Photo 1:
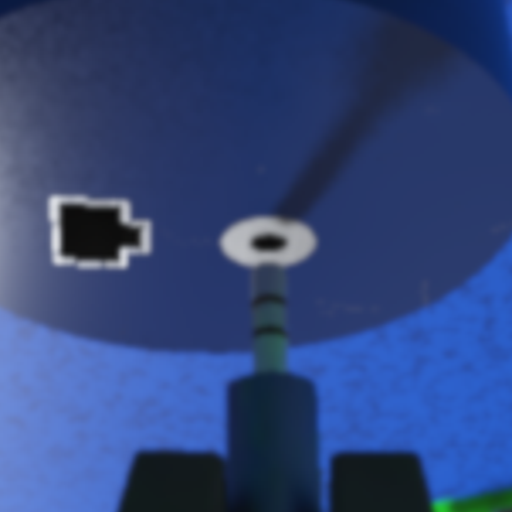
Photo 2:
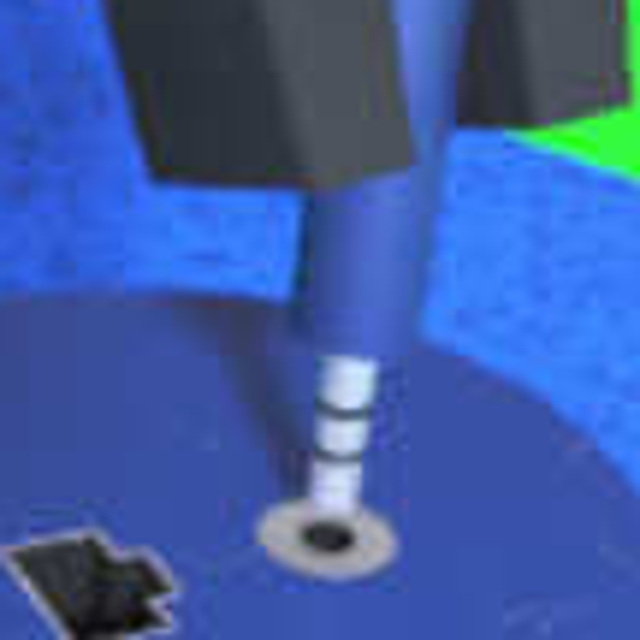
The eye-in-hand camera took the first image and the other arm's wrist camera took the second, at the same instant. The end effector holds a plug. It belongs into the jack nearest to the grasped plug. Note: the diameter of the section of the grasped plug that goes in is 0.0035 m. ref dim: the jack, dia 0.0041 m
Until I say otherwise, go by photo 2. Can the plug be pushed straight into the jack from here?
Yes. It's lined up and straight, so slide it straight in.
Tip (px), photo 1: (268, 266)
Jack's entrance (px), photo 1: (268, 242)
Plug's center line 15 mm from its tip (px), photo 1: (271, 400)
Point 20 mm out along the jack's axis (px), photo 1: (272, 420)
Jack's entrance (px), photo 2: (327, 537)
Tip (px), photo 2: (330, 504)
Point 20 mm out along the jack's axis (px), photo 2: (361, 283)
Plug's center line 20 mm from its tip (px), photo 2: (365, 245)
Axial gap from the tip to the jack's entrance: 2.8 mm
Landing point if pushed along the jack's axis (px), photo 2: (326, 538)
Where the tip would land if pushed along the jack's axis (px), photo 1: (267, 242)
